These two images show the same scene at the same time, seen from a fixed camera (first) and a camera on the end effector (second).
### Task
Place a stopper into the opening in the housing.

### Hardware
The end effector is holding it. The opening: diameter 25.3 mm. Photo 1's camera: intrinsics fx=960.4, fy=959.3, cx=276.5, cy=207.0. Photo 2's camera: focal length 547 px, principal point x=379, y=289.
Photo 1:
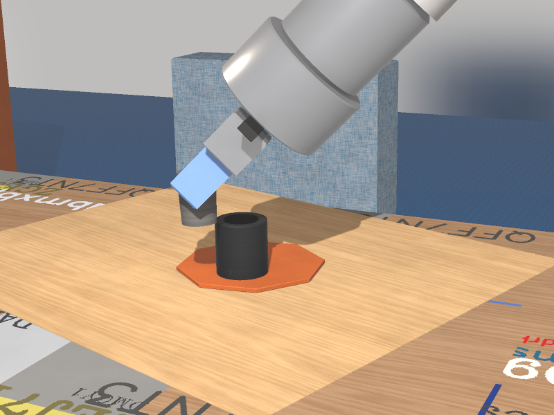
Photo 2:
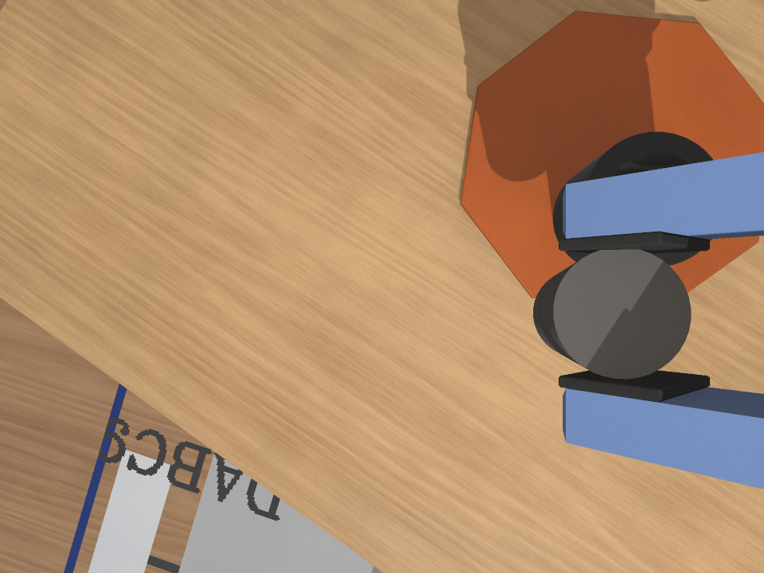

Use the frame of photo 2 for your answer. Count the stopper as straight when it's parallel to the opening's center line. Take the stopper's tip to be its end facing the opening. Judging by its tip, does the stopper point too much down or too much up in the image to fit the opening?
down

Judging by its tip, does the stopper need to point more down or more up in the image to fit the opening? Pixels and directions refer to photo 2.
up

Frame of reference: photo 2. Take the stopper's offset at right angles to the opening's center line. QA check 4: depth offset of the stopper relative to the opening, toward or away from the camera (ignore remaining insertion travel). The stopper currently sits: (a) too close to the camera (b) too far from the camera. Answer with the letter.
a

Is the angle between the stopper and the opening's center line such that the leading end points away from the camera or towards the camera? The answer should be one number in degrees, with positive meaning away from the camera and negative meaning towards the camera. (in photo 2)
2

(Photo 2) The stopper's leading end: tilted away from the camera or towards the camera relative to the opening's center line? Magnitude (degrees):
Away, 2 degrees

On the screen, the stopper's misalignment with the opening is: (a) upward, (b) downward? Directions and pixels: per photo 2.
(b) downward

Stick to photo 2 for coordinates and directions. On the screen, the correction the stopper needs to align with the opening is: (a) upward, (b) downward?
(a) upward

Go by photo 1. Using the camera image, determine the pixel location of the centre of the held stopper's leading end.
x=199, y=222

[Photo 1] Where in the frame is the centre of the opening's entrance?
x=240, y=219

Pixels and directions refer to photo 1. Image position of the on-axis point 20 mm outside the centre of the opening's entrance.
x=240, y=191

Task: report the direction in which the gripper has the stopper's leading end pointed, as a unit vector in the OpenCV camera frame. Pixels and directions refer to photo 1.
[0.05, 0.97, 0.22]

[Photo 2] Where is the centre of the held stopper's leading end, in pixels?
x=578, y=313

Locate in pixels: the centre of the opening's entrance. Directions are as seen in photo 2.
x=655, y=199

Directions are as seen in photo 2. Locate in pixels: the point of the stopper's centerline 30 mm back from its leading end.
x=614, y=312

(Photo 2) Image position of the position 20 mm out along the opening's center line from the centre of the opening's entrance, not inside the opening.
x=692, y=184

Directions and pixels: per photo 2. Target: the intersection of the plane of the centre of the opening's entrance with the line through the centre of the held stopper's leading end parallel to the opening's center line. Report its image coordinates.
x=572, y=312

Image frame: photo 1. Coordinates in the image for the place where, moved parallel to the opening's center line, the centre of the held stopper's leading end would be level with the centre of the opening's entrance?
x=199, y=231
